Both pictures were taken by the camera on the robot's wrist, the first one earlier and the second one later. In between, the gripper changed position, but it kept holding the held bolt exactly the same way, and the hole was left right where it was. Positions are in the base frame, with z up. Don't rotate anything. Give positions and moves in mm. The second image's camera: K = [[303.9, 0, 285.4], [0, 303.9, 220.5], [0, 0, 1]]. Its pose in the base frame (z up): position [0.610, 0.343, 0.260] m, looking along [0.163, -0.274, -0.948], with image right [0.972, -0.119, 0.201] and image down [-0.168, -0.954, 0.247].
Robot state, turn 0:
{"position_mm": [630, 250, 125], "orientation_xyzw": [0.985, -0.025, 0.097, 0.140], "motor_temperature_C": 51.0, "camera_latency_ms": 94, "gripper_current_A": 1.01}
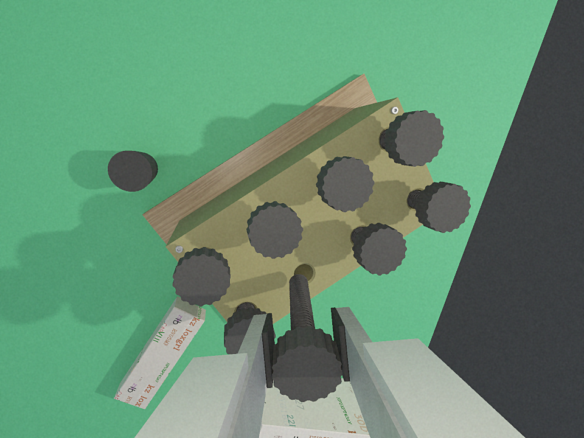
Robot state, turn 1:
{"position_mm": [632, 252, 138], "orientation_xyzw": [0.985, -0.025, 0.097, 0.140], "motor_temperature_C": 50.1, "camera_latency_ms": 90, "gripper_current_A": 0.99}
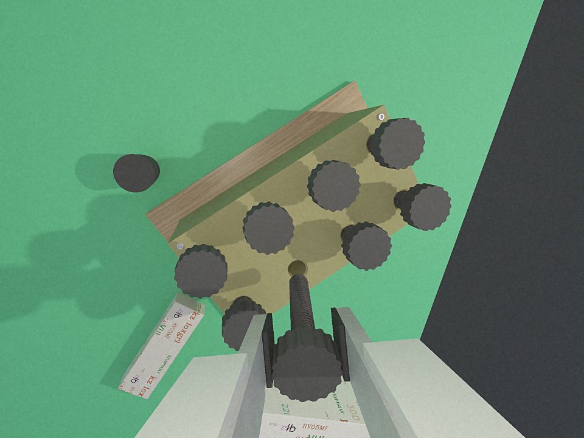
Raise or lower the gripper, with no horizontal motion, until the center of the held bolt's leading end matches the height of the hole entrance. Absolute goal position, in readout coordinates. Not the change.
[632, 252, 116]
